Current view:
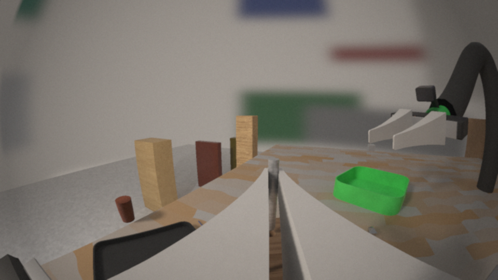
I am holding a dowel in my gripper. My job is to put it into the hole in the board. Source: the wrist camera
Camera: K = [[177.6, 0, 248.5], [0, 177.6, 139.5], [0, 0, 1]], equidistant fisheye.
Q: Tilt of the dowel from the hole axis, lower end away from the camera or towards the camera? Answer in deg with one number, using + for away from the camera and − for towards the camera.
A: -0.2
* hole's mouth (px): (269, 233)
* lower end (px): (270, 230)
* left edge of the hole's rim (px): (264, 233)
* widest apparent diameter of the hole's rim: 10 px
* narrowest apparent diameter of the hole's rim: 6 px
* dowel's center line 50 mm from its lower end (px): (273, 169)
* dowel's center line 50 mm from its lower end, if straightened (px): (273, 169)
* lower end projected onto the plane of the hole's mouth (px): (269, 233)
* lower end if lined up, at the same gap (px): (270, 230)
